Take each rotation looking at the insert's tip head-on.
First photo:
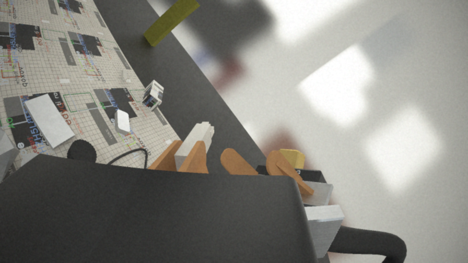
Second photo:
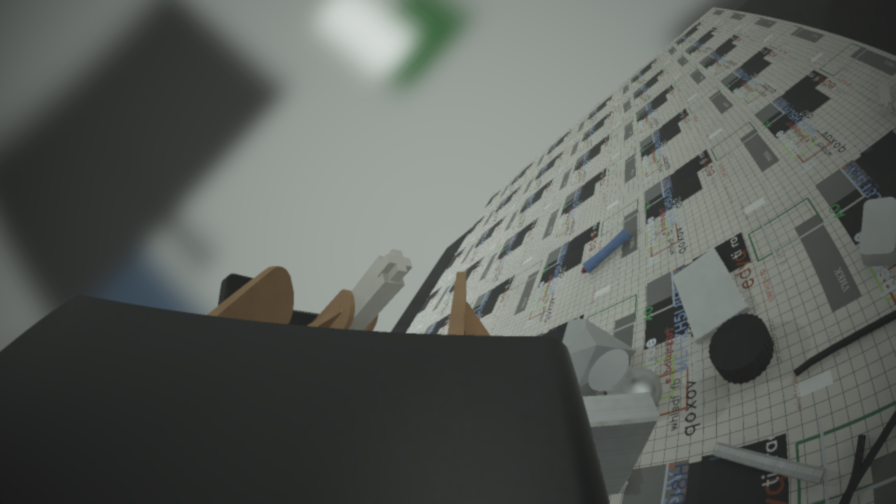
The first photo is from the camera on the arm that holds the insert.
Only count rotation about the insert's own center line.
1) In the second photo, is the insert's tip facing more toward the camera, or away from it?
Toward
